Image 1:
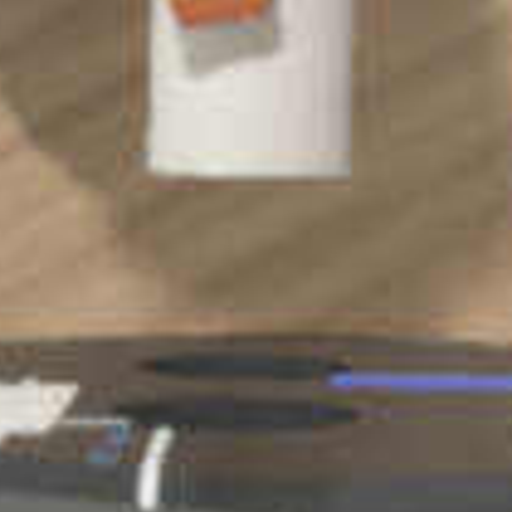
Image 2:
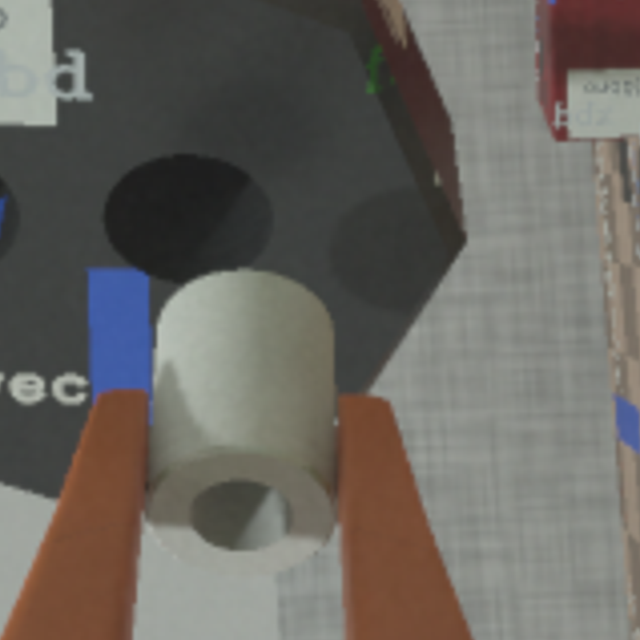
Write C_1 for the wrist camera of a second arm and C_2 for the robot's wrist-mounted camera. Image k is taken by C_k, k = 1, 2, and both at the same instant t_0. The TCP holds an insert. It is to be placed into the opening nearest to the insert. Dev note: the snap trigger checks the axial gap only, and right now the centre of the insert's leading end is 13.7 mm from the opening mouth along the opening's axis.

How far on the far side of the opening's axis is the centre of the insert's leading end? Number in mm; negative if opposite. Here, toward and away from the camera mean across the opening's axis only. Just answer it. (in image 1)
5.4
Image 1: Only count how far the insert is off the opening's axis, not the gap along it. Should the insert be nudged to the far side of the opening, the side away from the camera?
No
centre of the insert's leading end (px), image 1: (249, 171)
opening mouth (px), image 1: (243, 366)
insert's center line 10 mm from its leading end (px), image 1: (252, 37)
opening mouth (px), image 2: (188, 220)
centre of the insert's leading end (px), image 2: (245, 335)
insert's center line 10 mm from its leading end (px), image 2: (243, 428)
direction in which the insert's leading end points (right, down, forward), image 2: [0.02, -0.52, 0.86]
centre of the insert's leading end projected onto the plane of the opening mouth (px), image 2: (247, 223)
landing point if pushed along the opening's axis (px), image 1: (247, 357)
